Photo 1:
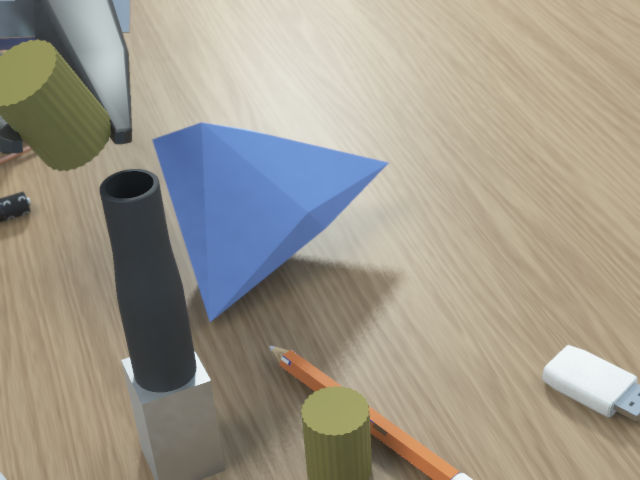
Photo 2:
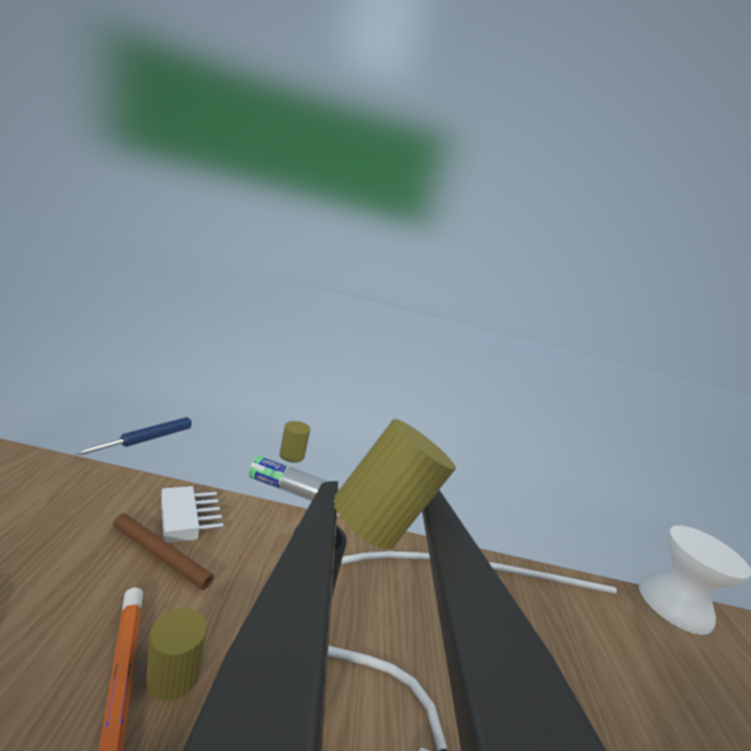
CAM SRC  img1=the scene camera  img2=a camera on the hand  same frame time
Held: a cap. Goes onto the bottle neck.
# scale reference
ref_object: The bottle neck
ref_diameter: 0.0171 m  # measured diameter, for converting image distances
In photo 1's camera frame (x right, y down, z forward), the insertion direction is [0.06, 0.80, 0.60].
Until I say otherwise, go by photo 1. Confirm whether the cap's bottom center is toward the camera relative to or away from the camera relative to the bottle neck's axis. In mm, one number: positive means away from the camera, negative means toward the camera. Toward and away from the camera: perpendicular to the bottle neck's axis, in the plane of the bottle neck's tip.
5.4

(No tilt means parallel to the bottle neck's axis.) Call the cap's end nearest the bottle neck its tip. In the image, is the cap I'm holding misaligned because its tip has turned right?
Yes

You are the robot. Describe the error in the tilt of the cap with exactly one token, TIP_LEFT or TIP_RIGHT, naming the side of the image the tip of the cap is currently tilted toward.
TIP_RIGHT

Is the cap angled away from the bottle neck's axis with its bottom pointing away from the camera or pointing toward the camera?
Away

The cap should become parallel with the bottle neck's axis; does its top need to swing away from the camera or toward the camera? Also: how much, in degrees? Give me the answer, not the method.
13.1° away

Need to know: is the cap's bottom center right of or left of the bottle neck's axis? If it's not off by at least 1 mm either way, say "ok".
Left

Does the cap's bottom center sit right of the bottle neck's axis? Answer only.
No
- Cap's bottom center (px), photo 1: (77, 138)
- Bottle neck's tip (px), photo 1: (129, 184)
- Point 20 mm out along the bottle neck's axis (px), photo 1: (117, 124)
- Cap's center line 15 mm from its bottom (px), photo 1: (47, 105)
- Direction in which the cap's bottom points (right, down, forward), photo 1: [0.35, 0.53, 0.77]
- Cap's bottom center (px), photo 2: (364, 519)
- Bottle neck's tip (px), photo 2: (320, 536)
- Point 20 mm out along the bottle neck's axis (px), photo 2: (333, 484)
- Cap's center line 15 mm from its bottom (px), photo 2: (395, 480)
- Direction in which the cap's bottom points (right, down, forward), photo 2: [-0.59, 0.80, 0.12]
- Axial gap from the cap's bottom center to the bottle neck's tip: 14.7 mm
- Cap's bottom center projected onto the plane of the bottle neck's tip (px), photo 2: (353, 558)
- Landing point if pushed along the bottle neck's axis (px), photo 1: (86, 182)

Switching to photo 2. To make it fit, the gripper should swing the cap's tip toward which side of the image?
Right

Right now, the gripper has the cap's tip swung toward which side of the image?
Left
